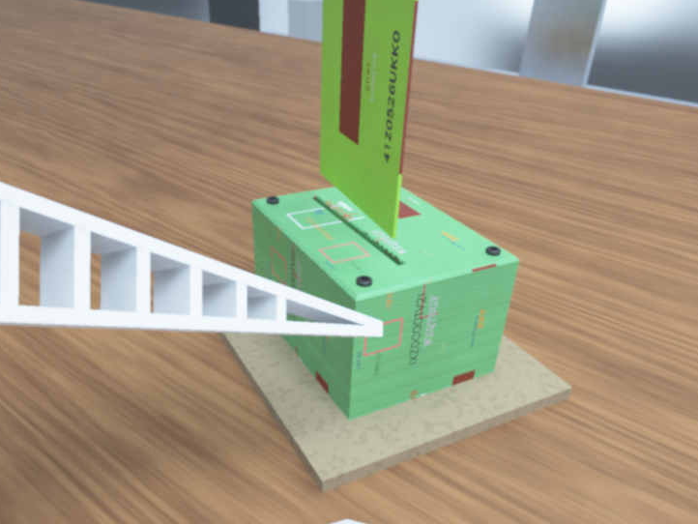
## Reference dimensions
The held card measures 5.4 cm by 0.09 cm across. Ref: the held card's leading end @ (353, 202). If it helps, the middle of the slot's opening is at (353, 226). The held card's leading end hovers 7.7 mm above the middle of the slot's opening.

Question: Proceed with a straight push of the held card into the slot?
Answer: Not yet. Turn the held card 5° counterclockwise, as seen from its upper end. Then slide it straight in.
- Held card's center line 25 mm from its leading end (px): (358, 116)
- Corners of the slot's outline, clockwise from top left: (311, 196), (316, 195), (404, 262), (397, 264)
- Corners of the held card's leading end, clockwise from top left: (321, 175), (323, 174), (393, 237), (390, 237)
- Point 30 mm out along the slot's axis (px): (358, 126)
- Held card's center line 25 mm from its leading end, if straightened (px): (358, 116)
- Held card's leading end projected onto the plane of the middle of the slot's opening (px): (352, 226)
